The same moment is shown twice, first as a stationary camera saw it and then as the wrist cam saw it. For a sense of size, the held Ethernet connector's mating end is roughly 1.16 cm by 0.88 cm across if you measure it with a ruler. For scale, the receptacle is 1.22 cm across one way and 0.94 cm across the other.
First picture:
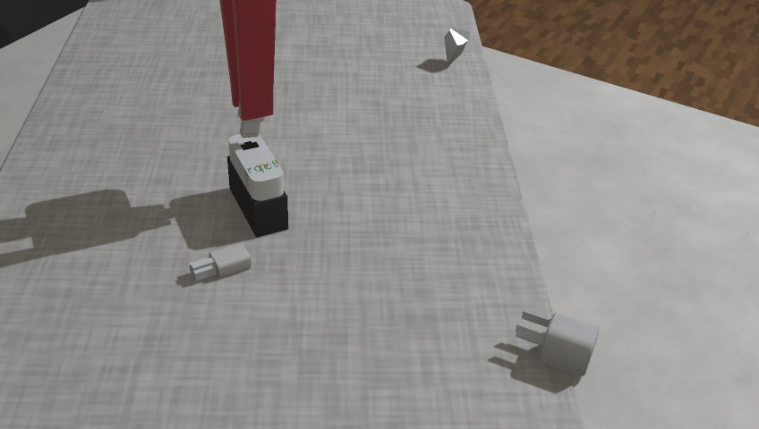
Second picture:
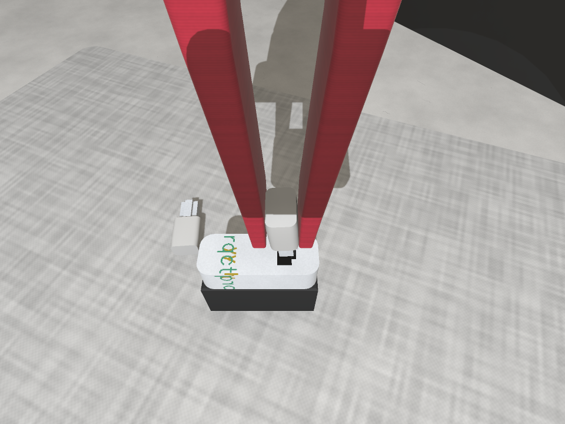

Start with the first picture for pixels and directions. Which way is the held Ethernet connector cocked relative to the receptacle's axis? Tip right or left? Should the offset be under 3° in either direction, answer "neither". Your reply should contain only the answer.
Left

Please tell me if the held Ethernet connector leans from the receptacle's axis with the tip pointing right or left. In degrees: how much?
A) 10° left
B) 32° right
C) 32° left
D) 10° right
A

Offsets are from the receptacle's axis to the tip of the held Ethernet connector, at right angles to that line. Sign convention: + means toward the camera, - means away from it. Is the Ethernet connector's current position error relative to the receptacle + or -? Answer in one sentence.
The error is -.
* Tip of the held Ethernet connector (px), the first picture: (248, 134)
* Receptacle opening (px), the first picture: (249, 146)
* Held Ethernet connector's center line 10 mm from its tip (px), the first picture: (250, 123)
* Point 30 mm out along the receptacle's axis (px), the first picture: (247, 110)
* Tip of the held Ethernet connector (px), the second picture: (286, 245)
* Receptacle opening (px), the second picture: (284, 254)
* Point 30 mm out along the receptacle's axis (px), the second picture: (284, 219)
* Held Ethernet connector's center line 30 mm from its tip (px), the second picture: (282, 216)
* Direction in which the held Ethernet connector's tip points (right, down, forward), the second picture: [0.07, 0.46, 0.88]
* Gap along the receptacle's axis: 8.9 mm
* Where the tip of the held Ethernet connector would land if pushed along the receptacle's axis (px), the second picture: (286, 254)
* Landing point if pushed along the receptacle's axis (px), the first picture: (249, 145)
